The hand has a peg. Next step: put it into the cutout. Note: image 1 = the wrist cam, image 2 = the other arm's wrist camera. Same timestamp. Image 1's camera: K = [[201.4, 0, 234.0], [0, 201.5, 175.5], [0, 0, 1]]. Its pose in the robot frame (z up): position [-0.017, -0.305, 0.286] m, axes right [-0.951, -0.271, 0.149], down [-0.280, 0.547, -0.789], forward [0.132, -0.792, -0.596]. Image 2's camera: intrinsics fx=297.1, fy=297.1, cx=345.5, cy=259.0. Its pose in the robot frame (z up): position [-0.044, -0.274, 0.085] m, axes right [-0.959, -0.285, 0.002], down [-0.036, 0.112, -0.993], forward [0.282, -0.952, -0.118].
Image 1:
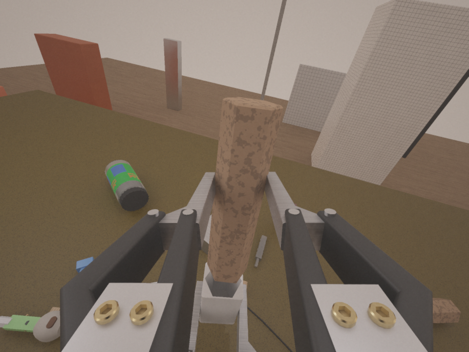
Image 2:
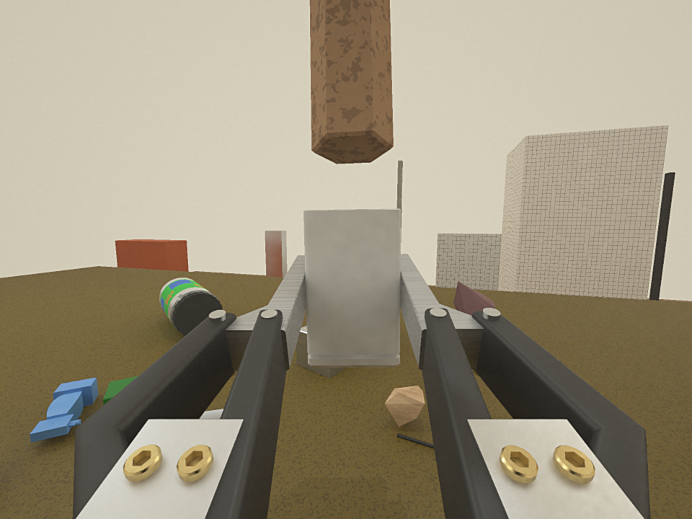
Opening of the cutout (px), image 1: (223, 279)
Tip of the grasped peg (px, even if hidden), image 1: (226, 267)
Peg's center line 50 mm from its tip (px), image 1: (233, 223)
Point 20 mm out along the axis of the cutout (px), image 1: (225, 268)
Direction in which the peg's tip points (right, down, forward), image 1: [-0.13, 0.88, 0.46]
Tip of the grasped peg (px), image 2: (352, 151)
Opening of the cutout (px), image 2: (351, 211)
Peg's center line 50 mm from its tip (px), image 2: (350, 38)
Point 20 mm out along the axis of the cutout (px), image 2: (351, 164)
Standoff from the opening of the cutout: 25.2 mm
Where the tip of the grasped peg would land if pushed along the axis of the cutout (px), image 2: (352, 211)
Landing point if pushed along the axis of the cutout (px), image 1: (223, 280)
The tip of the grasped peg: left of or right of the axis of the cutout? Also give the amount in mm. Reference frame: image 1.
Right, 0.6 mm
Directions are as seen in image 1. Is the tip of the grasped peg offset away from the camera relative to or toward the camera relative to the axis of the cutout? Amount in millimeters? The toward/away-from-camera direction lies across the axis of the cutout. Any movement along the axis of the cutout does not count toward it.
Toward, 1.1 mm
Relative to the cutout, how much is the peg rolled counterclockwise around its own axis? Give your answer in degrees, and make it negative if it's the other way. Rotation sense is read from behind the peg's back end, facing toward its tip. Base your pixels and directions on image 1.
-3
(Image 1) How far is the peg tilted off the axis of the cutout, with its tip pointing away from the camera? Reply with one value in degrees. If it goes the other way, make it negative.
-9
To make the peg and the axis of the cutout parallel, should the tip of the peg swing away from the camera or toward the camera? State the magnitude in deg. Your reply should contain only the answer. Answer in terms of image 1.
Away, 9 degrees
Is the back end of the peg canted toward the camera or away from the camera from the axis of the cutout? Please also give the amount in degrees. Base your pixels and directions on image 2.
Away, 9 degrees
